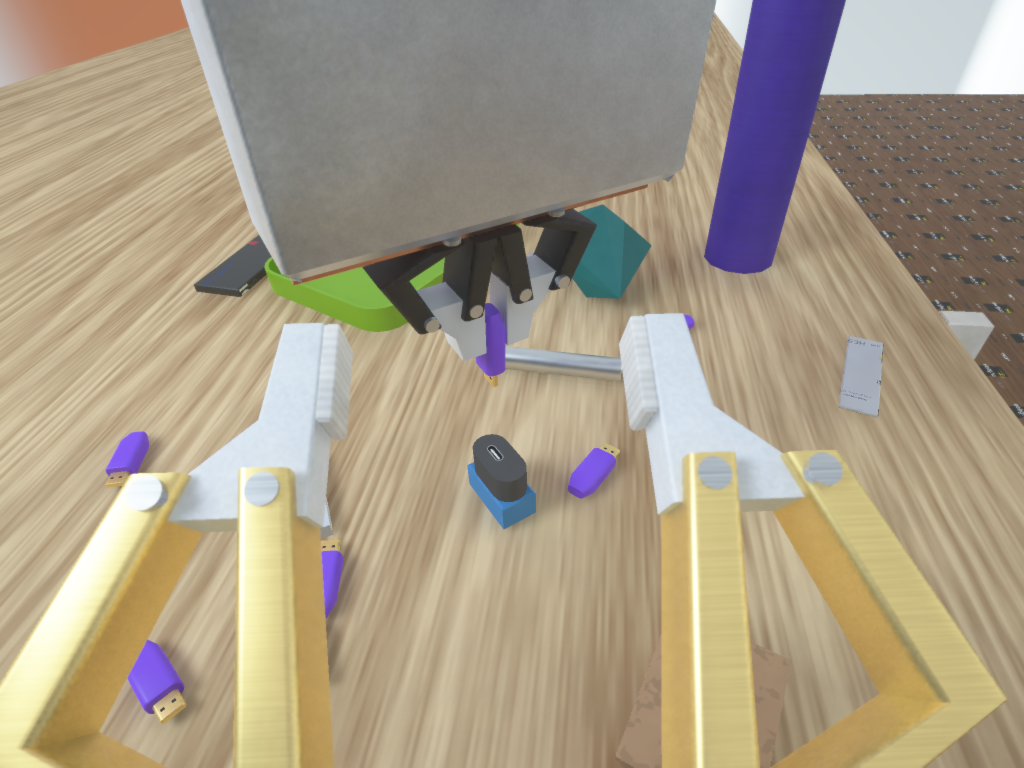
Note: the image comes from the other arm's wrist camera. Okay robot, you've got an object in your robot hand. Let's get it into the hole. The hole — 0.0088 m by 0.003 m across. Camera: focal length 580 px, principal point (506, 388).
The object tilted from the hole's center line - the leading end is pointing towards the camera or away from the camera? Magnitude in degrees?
2° away
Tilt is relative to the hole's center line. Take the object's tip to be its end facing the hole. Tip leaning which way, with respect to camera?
Away from the camera.
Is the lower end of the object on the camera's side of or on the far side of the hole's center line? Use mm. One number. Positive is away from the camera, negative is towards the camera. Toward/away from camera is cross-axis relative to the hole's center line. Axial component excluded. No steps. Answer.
4.1
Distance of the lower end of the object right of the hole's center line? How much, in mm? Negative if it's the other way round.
0.5
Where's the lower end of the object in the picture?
(491, 380)
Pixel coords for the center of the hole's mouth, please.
(495, 452)
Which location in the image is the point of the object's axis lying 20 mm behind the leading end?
(489, 337)
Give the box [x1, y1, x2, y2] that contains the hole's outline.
[487, 446, 502, 460]
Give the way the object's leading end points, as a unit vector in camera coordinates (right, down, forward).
[0.00, 0.74, 0.67]
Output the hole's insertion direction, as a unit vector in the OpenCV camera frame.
[0.04, 0.76, 0.65]
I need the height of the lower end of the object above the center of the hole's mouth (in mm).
34.8
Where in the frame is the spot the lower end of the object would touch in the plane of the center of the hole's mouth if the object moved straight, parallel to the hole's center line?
(495, 445)
